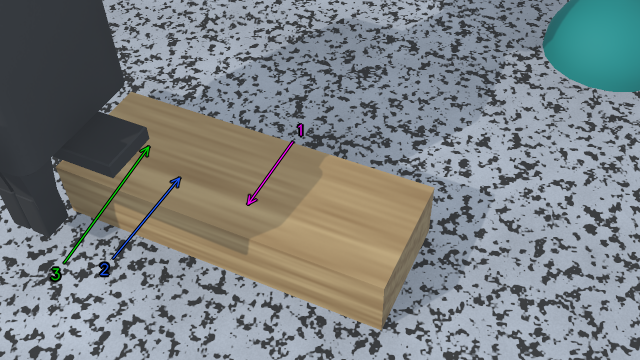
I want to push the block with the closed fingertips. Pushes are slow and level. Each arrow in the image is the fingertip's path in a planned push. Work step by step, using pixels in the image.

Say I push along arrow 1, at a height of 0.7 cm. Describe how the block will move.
Center of mass: [244, 199]
Path: [292, 141] to [248, 204]
Looking along the push, its line passes 0.1 cm right of the center of mass.
That leaves almost no lever to turn it.
Answer: It slides along with almost no turn.
